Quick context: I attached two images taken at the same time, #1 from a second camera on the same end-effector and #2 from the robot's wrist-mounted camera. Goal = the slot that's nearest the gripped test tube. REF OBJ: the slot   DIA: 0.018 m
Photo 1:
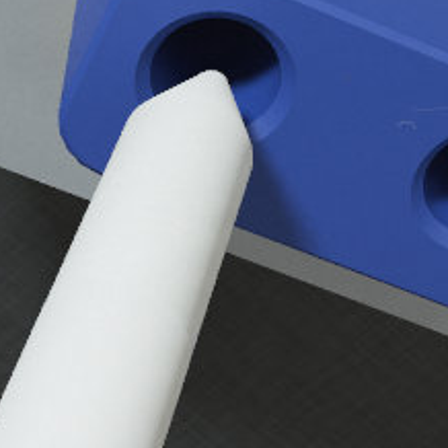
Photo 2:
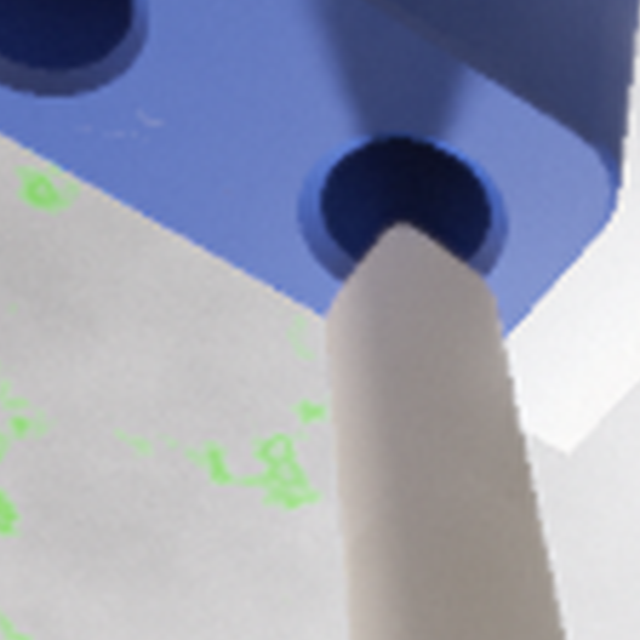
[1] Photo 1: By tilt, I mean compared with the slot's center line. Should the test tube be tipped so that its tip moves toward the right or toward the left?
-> Its tip should move toward the left.

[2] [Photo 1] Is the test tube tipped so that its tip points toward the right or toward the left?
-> Its tip points toward the right.

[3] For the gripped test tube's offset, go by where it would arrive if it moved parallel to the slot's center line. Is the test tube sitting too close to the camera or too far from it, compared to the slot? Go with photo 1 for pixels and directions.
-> Too close

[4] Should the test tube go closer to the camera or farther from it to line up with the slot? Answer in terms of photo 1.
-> Farther

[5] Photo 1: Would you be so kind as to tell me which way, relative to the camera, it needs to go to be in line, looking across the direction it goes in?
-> Away from the camera

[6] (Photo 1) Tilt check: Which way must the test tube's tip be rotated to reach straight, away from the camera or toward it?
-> The tip must be rotated 4° away from the camera.

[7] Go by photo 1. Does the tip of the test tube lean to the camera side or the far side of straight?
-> It leans to the camera side, by 4°.
